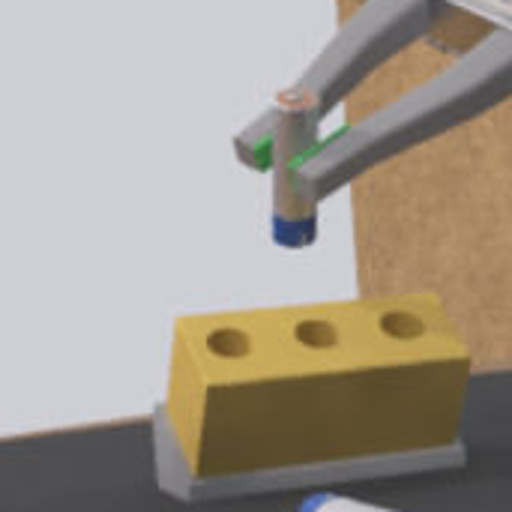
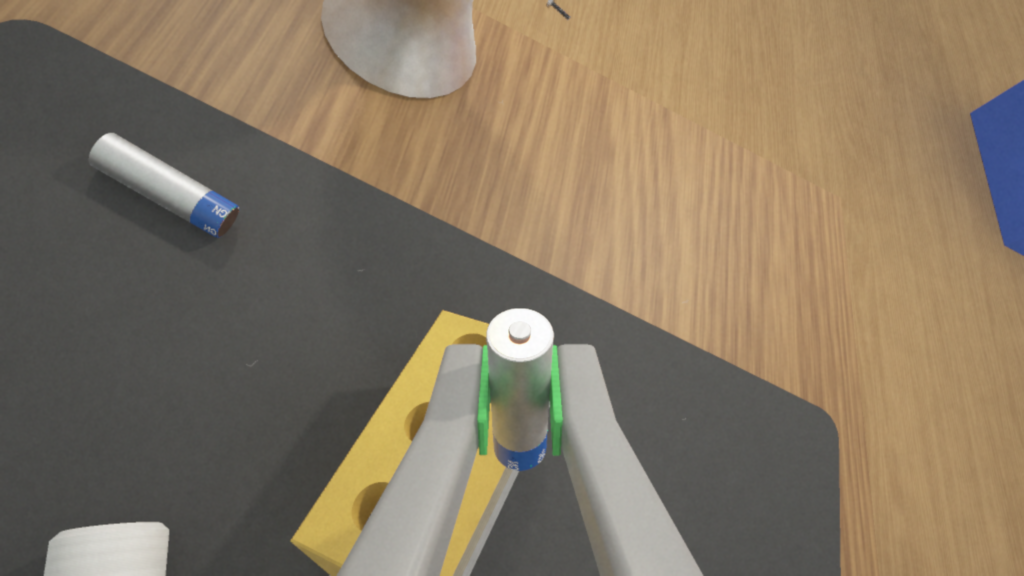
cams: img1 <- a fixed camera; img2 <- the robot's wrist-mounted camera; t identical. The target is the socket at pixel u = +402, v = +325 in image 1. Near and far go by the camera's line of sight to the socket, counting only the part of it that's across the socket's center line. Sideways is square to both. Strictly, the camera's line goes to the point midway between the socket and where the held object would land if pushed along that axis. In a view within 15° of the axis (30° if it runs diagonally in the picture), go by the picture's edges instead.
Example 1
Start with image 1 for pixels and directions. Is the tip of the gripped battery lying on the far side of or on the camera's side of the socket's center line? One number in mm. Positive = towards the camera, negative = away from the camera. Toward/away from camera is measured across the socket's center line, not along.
-20.4
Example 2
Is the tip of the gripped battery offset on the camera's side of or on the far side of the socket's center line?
far side
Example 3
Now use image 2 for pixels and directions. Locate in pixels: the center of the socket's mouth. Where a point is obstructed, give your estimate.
(376, 506)
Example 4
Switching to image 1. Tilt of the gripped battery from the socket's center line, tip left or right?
right
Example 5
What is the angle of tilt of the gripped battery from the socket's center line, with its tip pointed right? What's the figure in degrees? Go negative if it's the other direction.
+6.7
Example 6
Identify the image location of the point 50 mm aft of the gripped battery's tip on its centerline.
(295, 98)
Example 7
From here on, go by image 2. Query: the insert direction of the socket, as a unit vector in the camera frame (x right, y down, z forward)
[0.14, 0.66, 0.74]
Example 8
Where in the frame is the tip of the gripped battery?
(519, 446)
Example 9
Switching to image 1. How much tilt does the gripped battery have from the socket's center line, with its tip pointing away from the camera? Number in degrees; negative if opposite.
-4.1
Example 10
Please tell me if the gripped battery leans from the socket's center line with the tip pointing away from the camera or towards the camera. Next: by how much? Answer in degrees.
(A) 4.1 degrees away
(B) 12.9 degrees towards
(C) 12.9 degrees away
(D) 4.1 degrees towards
D
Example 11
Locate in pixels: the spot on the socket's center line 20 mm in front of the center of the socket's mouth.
(411, 275)
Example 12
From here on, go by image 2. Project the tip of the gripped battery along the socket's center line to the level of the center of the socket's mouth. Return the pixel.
(525, 466)
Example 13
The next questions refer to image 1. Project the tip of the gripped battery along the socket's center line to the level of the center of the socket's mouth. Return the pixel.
(289, 267)
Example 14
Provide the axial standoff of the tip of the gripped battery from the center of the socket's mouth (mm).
12.2 mm
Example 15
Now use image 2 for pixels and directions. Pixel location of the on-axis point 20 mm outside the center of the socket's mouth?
(353, 477)
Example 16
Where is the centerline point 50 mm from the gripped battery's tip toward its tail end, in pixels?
(519, 333)
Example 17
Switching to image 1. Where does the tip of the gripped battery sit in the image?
(294, 237)
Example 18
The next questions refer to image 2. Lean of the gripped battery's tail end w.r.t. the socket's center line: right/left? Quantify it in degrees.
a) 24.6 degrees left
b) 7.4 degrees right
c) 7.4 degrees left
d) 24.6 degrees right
b
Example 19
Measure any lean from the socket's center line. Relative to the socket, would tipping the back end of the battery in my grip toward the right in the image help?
No
